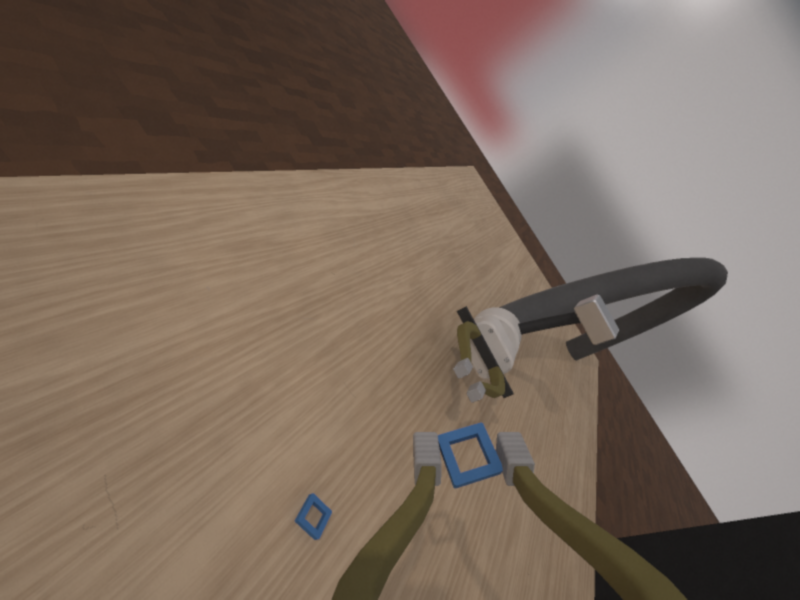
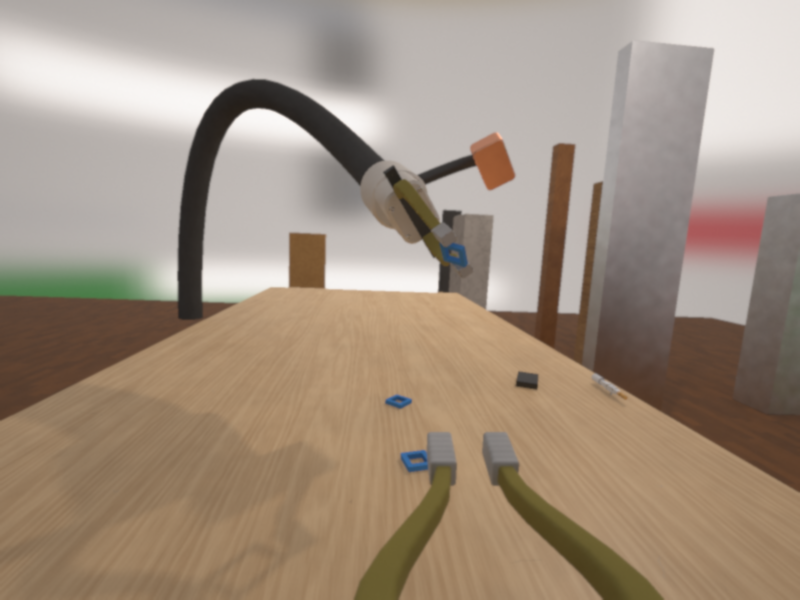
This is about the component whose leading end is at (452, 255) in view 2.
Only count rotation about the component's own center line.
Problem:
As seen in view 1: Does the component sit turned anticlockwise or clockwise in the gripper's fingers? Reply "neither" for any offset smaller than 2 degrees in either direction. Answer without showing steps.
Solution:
anticlockwise

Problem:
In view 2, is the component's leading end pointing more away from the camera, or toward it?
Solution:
toward

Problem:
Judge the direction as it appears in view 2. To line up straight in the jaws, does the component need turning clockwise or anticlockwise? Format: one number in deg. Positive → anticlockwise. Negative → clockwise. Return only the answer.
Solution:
16.4
